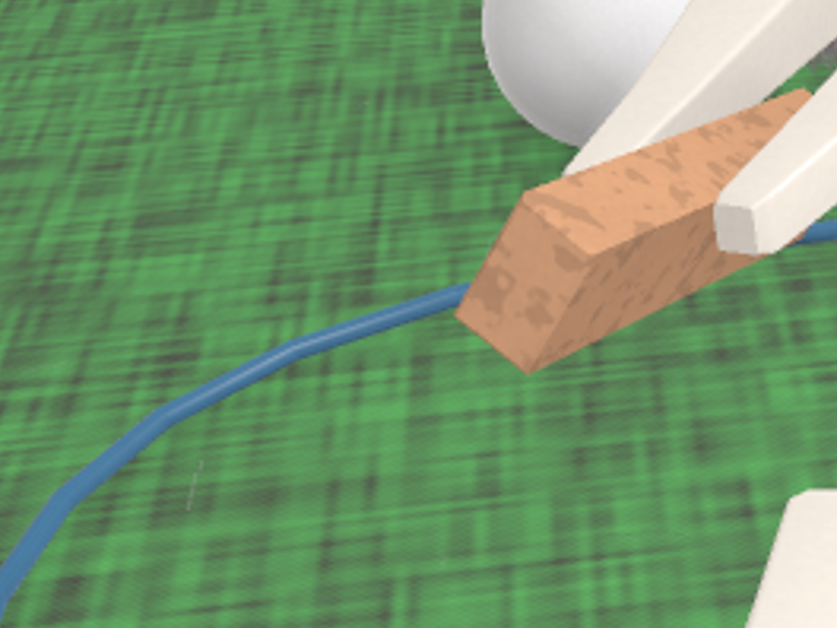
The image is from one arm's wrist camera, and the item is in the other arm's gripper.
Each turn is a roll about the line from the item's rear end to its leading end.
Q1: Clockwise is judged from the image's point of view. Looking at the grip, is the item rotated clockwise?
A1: Yes

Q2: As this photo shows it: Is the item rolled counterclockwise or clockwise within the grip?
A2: Clockwise
